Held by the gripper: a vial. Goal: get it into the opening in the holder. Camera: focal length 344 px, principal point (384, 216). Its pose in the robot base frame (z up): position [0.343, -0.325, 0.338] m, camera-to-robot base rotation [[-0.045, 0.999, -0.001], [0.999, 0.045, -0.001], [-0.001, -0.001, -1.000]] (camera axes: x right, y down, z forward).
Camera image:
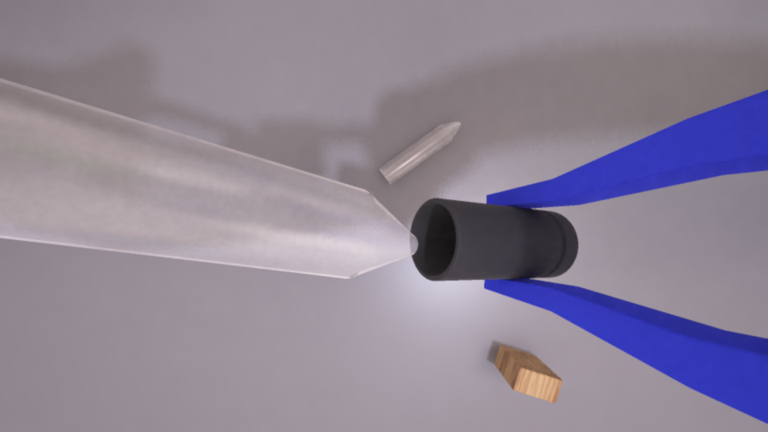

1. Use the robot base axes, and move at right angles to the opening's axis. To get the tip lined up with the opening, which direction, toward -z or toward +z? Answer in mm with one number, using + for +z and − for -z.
-8.2
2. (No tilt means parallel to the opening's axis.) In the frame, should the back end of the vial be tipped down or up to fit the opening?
down
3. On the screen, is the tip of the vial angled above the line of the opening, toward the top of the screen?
No
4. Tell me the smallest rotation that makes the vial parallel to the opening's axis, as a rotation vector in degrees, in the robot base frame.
[7, 4, 7]
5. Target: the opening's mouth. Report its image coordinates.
(431, 239)
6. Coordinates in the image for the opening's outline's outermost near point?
(456, 239)
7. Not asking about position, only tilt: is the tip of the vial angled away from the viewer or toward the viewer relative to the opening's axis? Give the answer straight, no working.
away
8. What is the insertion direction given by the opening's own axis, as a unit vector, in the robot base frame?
[0.03, 0.88, -0.48]
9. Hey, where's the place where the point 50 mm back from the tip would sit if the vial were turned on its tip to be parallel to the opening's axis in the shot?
(152, 237)
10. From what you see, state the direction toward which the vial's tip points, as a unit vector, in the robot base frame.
[0.17, 0.79, -0.58]
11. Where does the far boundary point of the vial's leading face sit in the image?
(404, 245)
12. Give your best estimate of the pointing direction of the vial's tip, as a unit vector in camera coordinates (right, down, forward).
[0.79, 0.21, 0.58]
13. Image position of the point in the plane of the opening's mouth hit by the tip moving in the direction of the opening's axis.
(454, 246)
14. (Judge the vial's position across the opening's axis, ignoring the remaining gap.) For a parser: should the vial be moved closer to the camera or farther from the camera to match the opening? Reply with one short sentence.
It should be moved farther from the camera.
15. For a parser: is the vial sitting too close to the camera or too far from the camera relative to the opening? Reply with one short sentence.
It is too close to the camera.
